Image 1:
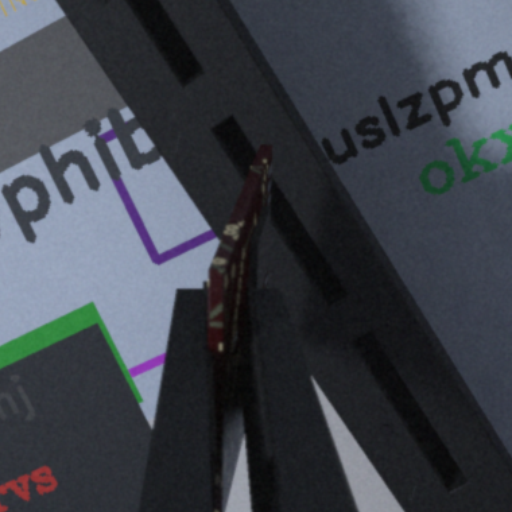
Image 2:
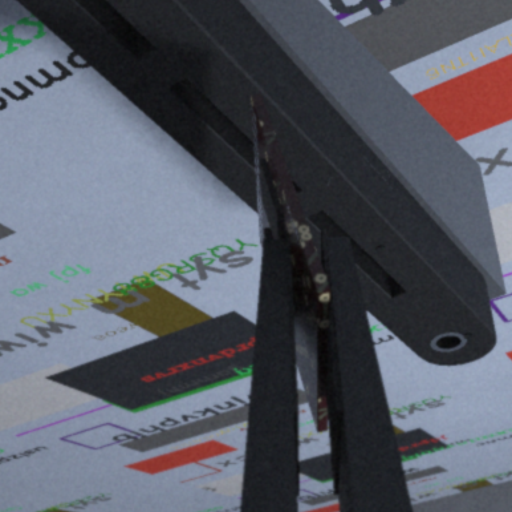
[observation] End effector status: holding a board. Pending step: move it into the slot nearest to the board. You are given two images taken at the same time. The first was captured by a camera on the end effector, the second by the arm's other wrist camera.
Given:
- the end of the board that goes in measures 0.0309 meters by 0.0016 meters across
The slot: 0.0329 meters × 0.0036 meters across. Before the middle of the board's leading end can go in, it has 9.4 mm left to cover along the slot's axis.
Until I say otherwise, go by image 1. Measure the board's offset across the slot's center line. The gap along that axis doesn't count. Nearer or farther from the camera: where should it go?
nearer
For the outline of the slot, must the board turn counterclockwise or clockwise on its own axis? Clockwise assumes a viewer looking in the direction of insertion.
counterclockwise
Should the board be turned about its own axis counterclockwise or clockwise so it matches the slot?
counterclockwise
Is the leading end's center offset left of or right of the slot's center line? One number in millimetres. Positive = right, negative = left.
-4
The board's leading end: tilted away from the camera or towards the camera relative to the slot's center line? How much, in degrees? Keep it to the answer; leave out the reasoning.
towards, 2.7 degrees
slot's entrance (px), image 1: (282, 215)
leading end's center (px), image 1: (263, 251)
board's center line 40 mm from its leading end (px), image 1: (216, 402)
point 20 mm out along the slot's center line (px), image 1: (297, 255)
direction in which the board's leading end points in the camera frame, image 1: [0.19, -0.47, 0.86]
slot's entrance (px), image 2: (239, 143)
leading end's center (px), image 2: (260, 172)
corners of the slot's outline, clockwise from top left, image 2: (168, 88), (185, 78), (301, 190), (285, 198)
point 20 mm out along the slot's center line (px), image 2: (240, 235)
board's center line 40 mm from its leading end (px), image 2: (322, 364)
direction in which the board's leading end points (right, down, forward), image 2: [-0.21, -0.73, 0.65]
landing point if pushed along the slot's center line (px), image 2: (259, 130)
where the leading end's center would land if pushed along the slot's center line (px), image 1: (258, 232)
